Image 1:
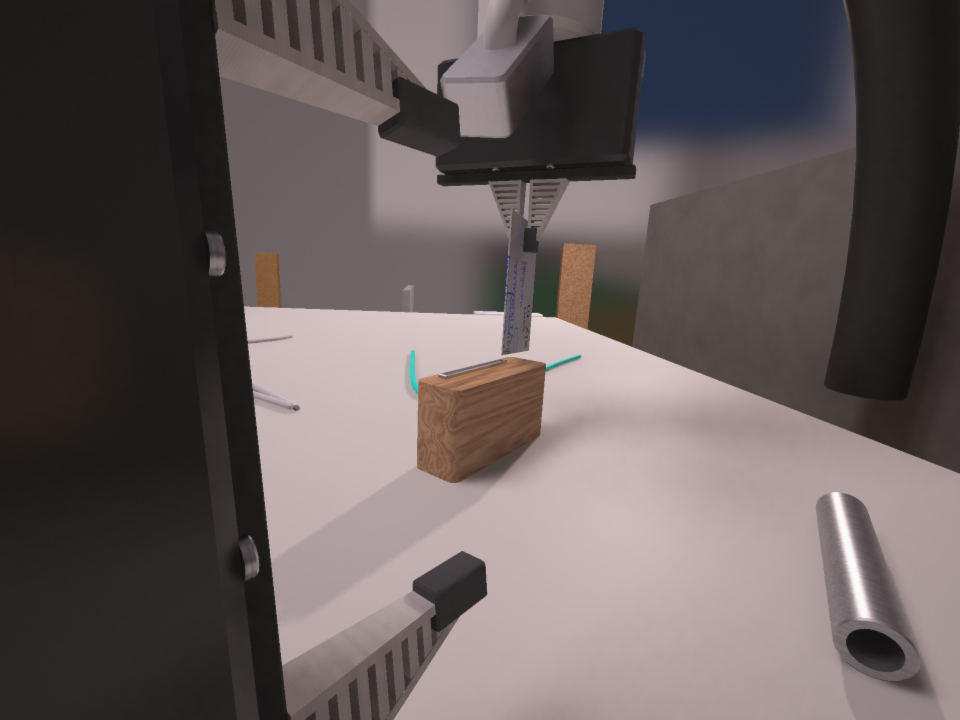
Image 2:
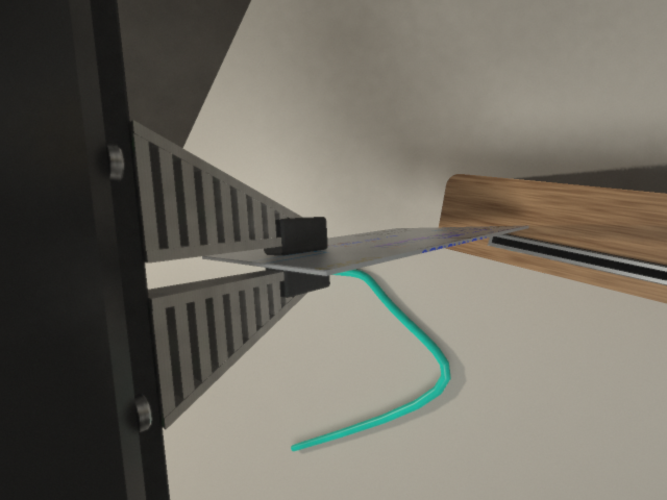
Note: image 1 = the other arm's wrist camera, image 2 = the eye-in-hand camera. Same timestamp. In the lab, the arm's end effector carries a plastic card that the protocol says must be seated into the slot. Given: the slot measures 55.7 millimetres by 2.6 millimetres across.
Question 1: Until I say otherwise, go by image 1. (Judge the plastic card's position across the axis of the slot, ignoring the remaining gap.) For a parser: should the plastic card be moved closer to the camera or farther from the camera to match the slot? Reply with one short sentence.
It should be moved closer to the camera.

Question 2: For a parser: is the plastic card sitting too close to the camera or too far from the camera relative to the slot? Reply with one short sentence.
It is too far from the camera.

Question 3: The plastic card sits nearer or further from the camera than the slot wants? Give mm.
Further, 34.1 mm.

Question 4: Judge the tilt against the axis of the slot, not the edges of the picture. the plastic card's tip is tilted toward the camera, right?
yes

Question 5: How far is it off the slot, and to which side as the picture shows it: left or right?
24.6 mm to the right

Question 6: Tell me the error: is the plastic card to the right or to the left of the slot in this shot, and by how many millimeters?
To the right, 24.6 millimeters
